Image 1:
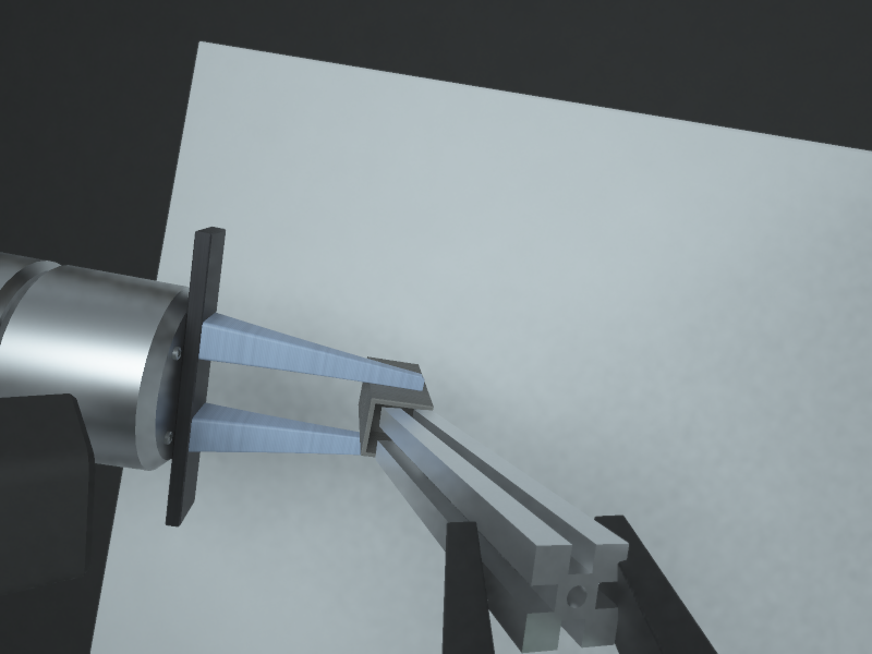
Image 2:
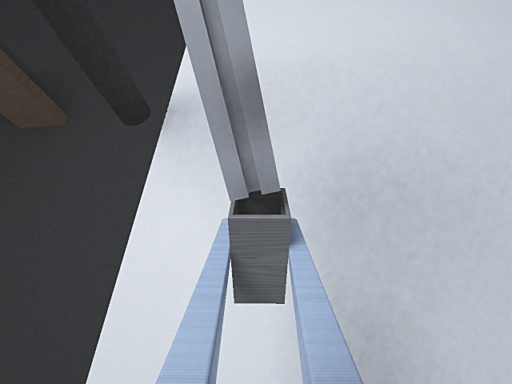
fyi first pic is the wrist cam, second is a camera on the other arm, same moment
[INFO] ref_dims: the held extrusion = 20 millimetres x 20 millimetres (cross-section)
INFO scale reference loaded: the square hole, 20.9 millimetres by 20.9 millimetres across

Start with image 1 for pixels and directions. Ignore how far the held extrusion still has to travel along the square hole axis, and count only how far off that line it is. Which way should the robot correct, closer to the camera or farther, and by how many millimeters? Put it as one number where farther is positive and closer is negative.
+0.9 mm
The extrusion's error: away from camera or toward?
Toward the camera.
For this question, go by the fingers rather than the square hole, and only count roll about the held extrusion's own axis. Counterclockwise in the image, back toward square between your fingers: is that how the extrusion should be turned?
Yes
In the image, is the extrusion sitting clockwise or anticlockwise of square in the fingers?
clockwise
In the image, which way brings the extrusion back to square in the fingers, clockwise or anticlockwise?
anticlockwise
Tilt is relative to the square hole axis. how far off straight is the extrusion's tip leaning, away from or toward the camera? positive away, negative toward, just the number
+9°
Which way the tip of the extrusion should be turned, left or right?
It should be turned to the right.
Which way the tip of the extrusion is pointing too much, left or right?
It points too much to the left.
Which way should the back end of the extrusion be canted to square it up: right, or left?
It should be canted left.
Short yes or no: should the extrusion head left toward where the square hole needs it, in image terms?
Yes
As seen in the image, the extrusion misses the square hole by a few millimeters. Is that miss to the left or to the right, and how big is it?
To the right, 2.4 mm
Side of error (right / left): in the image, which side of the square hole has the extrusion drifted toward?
Right
